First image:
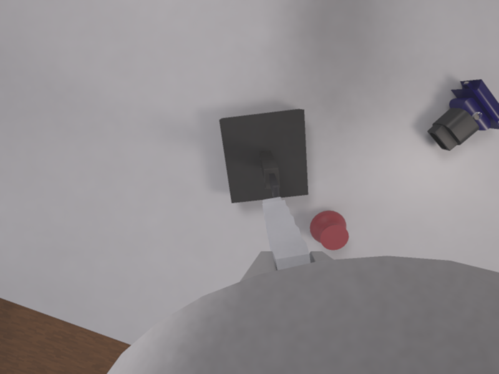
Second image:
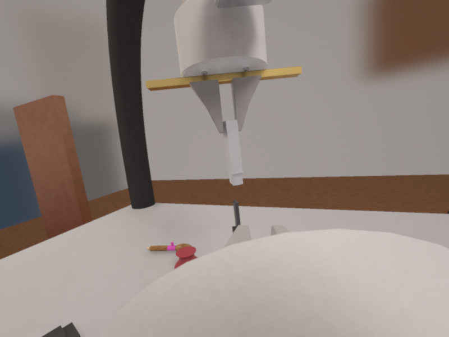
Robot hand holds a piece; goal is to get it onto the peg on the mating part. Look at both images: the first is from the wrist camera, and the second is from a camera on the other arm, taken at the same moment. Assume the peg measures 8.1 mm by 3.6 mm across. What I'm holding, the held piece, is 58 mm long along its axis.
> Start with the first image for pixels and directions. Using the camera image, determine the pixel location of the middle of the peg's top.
(276, 192)
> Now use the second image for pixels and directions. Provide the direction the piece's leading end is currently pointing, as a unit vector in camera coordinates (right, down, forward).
[0.12, 0.97, 0.22]
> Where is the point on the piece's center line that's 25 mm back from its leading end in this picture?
(233, 157)
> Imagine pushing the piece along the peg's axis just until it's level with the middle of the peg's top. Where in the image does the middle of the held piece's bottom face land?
(238, 199)
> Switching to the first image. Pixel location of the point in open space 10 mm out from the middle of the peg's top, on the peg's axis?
(278, 199)
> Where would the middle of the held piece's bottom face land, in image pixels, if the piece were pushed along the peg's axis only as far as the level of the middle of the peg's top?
(270, 199)
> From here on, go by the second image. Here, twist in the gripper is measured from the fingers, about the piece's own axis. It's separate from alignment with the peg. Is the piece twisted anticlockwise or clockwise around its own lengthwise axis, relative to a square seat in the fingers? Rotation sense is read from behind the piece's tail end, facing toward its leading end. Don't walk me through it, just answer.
anticlockwise
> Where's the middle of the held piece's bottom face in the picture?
(236, 183)
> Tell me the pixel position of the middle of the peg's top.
(235, 201)
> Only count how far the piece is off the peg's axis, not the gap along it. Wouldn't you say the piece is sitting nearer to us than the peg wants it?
No
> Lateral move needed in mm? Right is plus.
-3 mm
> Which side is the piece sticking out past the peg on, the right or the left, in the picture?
right
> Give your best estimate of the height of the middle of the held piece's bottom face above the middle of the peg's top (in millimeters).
16
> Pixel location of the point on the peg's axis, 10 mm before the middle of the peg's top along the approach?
(234, 190)
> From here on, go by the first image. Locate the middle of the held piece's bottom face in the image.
(273, 211)
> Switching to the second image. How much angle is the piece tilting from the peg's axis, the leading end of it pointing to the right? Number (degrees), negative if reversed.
1
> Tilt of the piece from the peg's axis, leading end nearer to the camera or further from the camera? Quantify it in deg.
3° further
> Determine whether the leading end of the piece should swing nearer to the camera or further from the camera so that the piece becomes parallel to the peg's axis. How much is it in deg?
3° nearer
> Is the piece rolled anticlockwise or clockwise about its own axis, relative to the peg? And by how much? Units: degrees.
3° anticlockwise
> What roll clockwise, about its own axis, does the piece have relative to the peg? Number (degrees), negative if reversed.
-3
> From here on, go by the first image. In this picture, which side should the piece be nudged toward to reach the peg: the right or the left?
It should be nudged toward the right.
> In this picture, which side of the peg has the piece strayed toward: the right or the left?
It has strayed toward the left.
